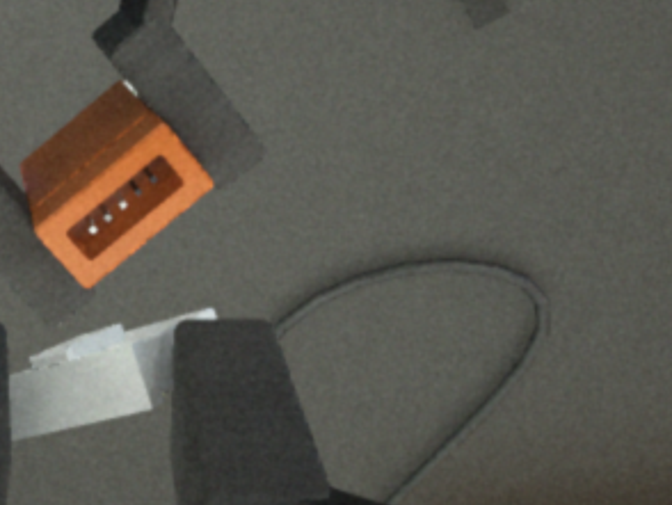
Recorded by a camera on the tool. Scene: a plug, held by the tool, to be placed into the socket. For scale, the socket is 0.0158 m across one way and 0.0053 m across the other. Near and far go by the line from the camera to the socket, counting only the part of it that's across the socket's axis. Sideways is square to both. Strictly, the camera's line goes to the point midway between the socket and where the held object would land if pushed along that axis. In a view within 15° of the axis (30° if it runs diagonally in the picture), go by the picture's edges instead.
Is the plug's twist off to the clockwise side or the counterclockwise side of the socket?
clockwise
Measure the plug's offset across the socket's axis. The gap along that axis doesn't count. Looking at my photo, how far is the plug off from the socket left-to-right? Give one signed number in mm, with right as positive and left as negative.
-4 mm
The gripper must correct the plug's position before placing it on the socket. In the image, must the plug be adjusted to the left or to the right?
To the right
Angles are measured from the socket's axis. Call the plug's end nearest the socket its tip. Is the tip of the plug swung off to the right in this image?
Yes.
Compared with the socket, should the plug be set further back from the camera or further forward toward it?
Further forward
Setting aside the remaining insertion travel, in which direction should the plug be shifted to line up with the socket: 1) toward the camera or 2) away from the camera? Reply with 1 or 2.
1
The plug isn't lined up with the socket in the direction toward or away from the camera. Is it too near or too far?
Too far
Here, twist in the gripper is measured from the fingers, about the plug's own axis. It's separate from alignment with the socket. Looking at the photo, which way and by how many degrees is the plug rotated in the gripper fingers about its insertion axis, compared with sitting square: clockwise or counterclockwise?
counterclockwise, 22°
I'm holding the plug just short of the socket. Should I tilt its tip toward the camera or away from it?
Toward the camera.
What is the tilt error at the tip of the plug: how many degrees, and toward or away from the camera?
26° away from the camera
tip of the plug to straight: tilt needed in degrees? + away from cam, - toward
-26°
